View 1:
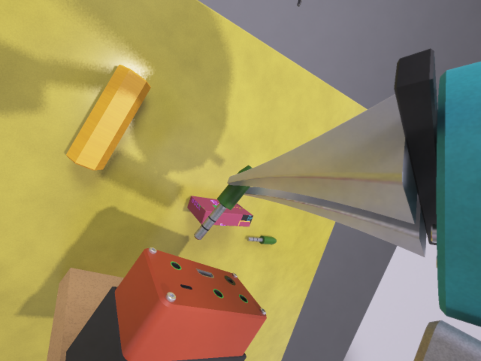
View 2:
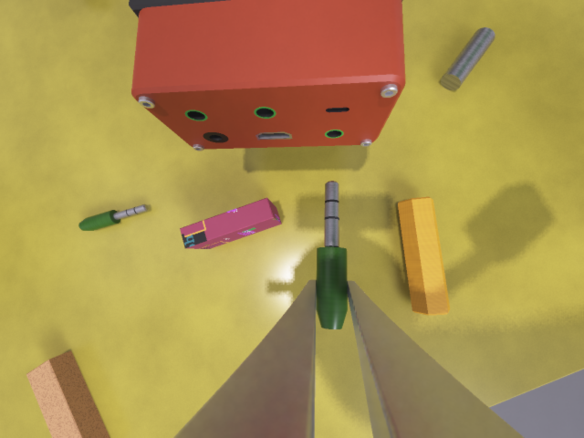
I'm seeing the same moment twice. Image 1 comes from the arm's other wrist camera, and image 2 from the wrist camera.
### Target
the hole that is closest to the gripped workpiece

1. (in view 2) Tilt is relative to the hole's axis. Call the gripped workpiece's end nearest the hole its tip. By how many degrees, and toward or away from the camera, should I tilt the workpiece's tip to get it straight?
6 degrees, toward the camera.
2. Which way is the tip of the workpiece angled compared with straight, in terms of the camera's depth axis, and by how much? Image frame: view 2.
Away from the camera, 6°
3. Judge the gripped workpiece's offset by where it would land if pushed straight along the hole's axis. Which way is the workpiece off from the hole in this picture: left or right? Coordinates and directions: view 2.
left
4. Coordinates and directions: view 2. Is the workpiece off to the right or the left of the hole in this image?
The left
